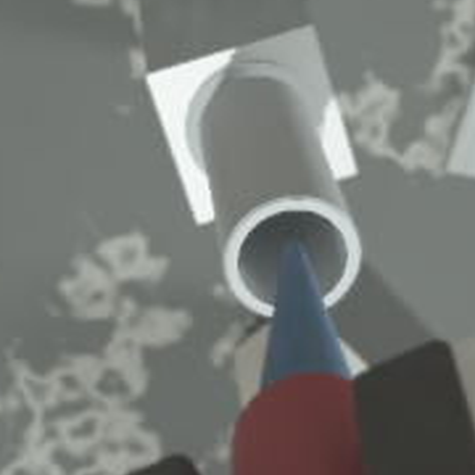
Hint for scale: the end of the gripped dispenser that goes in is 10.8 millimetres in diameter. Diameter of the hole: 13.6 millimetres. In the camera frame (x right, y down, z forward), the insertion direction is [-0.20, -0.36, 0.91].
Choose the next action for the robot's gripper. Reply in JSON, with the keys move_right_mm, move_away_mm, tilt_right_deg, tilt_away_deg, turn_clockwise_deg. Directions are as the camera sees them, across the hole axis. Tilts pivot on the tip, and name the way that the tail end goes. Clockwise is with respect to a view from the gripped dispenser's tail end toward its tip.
{"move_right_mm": -0.4, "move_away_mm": 5.7, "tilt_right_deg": 4, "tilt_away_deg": 4, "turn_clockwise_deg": 0}
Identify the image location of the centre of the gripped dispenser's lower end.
(293, 248)
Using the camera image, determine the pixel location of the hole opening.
(293, 259)
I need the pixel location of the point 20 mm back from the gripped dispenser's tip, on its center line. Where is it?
(301, 328)
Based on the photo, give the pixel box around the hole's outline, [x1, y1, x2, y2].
[237, 209, 347, 308]
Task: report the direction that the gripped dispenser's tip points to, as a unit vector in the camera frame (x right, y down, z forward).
[-0.11, -0.32, 0.94]
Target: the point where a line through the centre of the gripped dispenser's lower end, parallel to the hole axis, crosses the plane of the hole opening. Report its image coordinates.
(284, 218)
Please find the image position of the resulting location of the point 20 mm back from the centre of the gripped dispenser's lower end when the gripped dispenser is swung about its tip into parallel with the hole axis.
(319, 336)
